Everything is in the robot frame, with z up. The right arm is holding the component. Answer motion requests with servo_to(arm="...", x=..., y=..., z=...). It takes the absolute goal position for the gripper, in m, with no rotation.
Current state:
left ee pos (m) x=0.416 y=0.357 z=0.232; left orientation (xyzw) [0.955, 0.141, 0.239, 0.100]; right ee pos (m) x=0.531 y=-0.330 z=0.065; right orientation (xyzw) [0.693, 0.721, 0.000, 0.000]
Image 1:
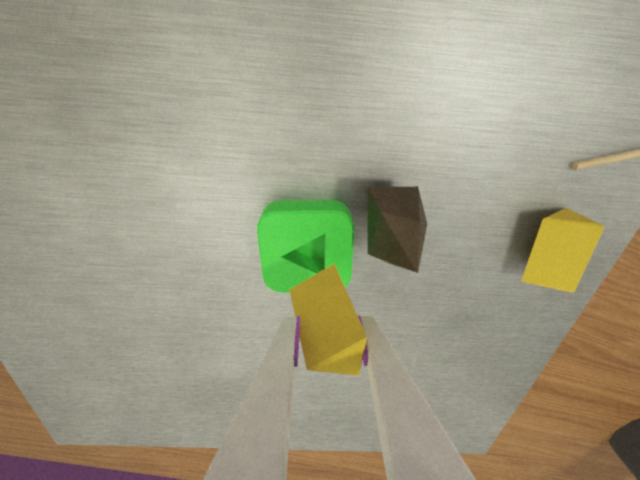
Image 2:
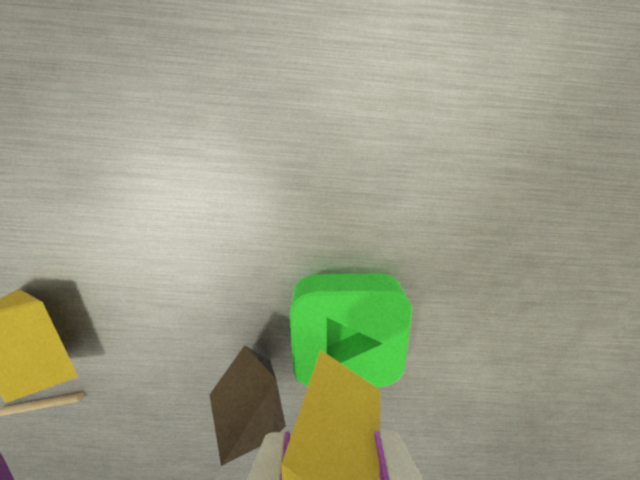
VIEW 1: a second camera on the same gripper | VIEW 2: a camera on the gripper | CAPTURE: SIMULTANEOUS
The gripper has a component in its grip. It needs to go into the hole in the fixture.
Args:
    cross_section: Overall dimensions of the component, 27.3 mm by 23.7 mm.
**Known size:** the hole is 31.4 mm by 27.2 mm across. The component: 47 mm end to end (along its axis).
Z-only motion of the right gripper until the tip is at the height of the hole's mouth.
servo_to(arm="right", x=0.531, y=-0.330, z=0.041)
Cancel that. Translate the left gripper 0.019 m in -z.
servo_to(arm="left", x=0.416, y=0.357, z=0.213)
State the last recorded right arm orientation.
[0.693, 0.721, 0.000, 0.000]
